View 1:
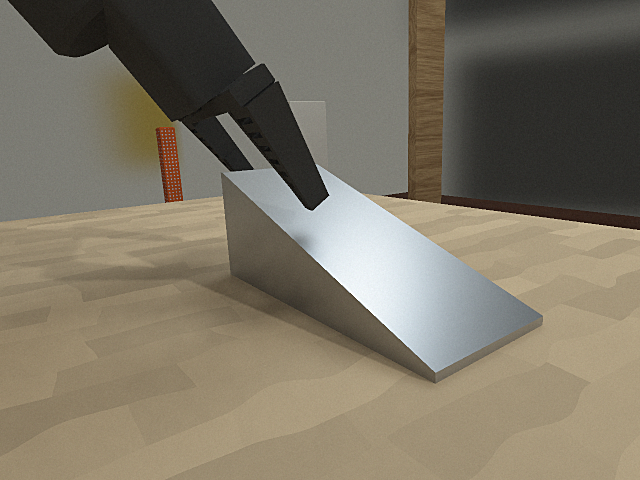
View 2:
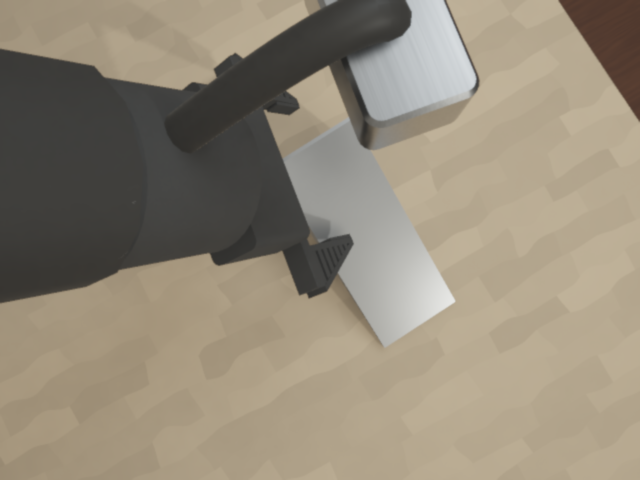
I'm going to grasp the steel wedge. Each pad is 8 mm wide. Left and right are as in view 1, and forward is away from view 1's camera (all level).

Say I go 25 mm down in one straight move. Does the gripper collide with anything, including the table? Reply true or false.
true
